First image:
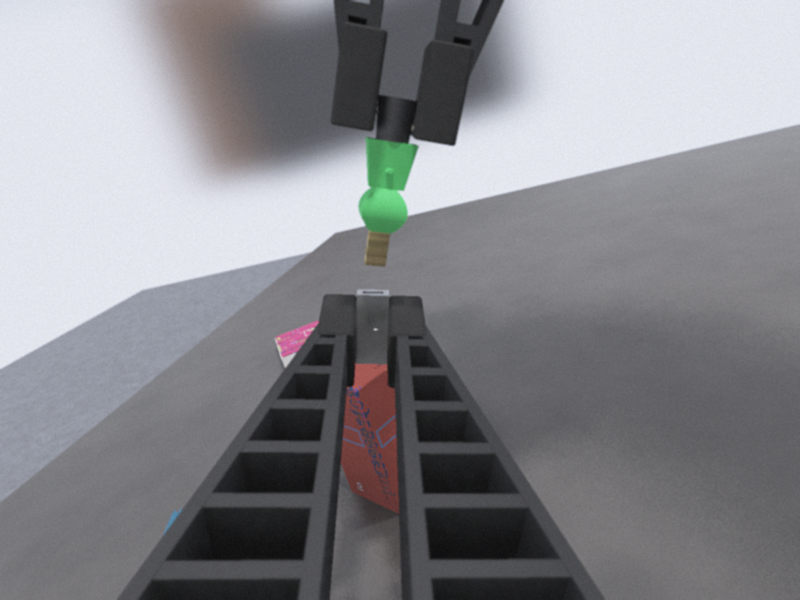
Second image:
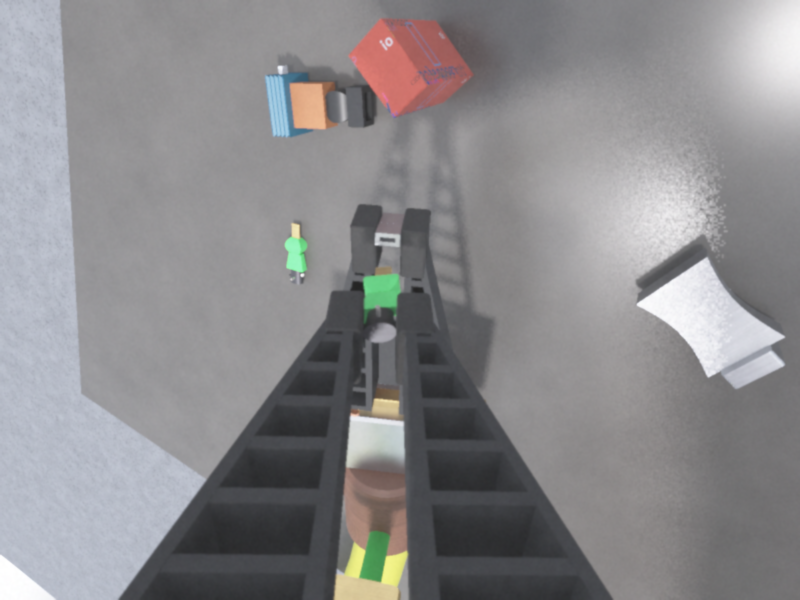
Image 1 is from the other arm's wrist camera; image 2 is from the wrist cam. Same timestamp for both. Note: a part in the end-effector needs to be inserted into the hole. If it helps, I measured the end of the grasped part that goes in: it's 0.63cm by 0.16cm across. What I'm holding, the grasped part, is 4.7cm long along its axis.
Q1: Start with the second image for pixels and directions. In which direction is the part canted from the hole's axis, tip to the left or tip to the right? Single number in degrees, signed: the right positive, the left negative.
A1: -6

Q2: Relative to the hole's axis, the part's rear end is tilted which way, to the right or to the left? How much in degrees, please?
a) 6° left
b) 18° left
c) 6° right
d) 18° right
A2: c

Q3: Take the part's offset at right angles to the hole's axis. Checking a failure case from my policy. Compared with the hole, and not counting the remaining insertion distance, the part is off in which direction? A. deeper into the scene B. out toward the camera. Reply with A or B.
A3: A

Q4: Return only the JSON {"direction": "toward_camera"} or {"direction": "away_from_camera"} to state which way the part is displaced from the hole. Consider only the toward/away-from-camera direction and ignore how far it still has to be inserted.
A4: {"direction": "away_from_camera"}

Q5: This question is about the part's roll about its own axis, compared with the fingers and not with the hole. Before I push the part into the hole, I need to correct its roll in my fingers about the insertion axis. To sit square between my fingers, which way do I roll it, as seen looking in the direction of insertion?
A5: Clockwise

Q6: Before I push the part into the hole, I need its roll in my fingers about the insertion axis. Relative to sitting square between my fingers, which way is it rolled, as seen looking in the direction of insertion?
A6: Counterclockwise
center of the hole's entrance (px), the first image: (373, 292)
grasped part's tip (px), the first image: (374, 265)
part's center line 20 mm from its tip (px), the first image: (384, 197)
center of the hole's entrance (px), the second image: (387, 239)
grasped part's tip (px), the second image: (383, 268)
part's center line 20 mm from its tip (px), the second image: (382, 292)
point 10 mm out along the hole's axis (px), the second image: (384, 249)
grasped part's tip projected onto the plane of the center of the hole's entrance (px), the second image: (387, 256)
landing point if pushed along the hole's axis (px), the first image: (373, 300)
